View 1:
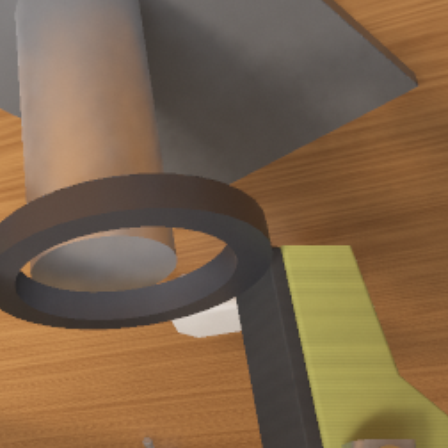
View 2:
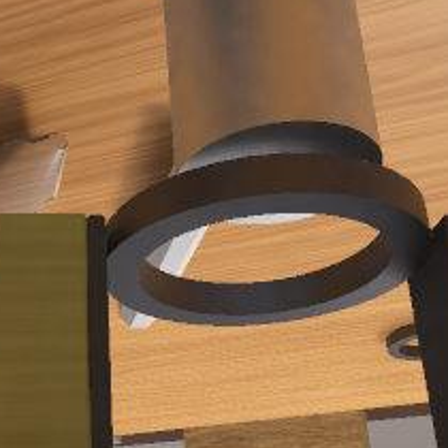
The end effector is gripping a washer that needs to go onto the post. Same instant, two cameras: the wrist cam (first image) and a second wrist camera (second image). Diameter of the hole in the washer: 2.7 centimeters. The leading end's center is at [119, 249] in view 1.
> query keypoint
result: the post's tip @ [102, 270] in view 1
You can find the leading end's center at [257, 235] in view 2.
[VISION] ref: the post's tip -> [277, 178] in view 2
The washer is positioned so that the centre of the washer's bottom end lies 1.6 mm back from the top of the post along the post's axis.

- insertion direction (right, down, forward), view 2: [-0.02, -0.93, 0.37]
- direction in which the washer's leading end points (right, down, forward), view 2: [-0.02, -0.93, 0.37]
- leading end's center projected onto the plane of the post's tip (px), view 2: [256, 222]
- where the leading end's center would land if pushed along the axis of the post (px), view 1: [118, 237]
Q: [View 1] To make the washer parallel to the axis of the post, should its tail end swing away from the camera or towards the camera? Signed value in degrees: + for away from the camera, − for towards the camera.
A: 0
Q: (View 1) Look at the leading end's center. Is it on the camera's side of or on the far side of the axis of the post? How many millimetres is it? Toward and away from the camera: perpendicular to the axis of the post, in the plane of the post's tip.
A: camera's side, 9 mm
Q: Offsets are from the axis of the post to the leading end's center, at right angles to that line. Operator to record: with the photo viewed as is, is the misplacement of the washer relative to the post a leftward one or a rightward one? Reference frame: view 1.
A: Rightward
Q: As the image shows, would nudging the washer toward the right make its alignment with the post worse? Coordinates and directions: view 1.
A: Yes
